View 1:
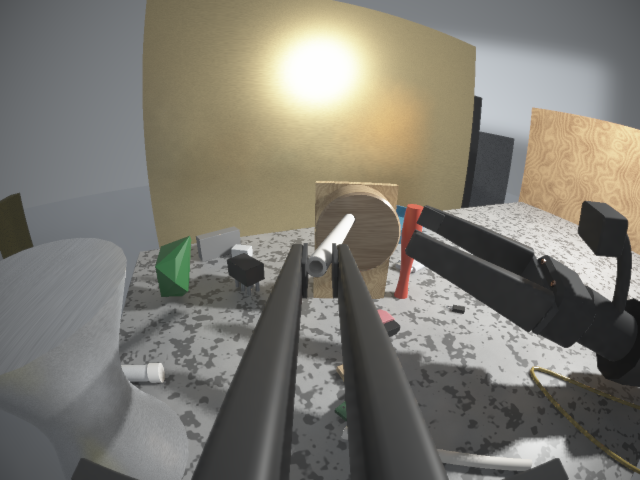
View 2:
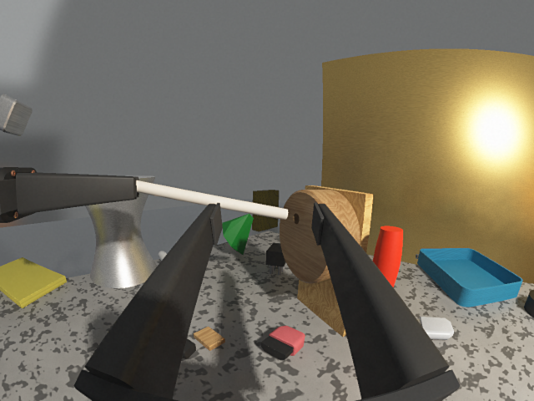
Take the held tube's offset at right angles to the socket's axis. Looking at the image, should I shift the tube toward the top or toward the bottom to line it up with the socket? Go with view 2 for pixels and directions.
Shift it toward the bottom of the image.

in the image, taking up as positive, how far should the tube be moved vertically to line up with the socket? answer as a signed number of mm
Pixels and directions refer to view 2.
-4 mm

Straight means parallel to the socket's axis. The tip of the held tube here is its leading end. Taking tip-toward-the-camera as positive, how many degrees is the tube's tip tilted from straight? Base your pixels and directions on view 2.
9 degrees

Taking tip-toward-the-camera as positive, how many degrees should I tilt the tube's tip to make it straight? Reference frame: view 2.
-9 degrees

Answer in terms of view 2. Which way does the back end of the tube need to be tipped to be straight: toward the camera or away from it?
The back end needs to be tipped toward the camera.

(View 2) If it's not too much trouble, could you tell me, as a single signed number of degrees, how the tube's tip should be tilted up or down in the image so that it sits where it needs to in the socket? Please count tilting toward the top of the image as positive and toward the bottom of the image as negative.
+13°
